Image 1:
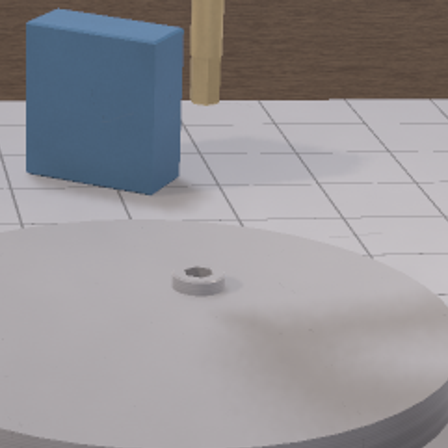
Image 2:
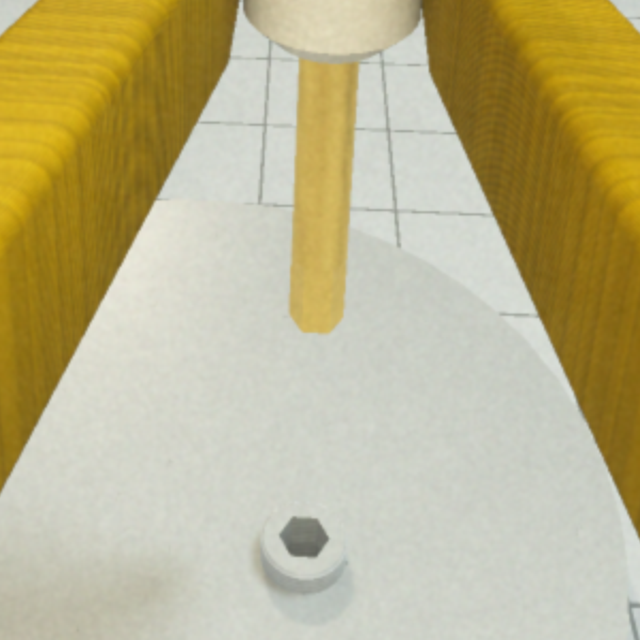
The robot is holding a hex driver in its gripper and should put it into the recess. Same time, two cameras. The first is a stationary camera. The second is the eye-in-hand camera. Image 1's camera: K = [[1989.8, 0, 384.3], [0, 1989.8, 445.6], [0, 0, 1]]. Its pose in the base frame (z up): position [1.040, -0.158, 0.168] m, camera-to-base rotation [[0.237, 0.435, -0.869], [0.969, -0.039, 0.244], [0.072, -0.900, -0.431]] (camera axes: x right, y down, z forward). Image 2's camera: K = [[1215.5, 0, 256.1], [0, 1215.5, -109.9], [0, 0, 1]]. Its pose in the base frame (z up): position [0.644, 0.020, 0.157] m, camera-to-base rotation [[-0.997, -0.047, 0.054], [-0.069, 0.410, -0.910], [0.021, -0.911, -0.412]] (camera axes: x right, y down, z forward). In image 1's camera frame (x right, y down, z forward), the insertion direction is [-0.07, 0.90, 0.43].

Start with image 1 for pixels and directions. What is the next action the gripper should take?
It's lined up and straight, so guide it straight in.
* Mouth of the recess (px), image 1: [198, 272]
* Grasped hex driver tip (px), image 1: [204, 102]
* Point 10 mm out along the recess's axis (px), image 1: [200, 228]
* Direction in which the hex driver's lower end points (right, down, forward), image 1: [-0.07, 0.90, 0.43]
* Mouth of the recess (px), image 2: [304, 536]
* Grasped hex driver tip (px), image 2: [316, 318]
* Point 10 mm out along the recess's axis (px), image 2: [307, 482]
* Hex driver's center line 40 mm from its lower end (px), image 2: [330, 27]
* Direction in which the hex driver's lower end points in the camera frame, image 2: [-0.02, 0.91, 0.41]
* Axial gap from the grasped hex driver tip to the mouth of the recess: 38 mm
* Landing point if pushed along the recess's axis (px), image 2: [304, 536]
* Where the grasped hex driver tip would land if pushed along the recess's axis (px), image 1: [198, 272]
